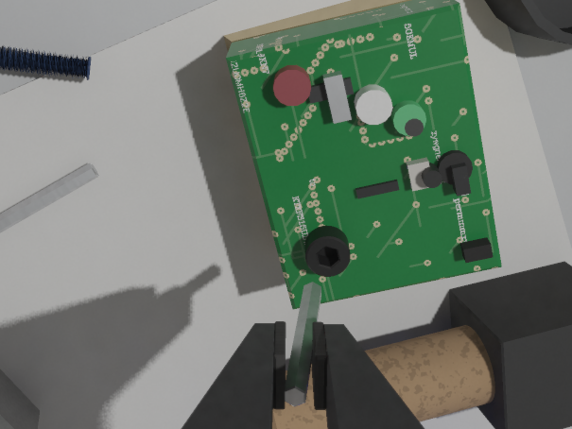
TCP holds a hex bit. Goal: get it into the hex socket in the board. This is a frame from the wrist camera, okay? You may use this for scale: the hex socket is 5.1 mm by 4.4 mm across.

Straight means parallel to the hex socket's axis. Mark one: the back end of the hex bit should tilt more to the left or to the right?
right

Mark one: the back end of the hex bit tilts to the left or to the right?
left

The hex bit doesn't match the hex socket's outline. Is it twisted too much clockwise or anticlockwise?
clockwise

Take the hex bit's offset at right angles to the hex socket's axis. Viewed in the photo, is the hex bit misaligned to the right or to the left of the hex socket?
Left

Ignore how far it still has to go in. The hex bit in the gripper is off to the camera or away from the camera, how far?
Away from the camera, 1.1 mm.
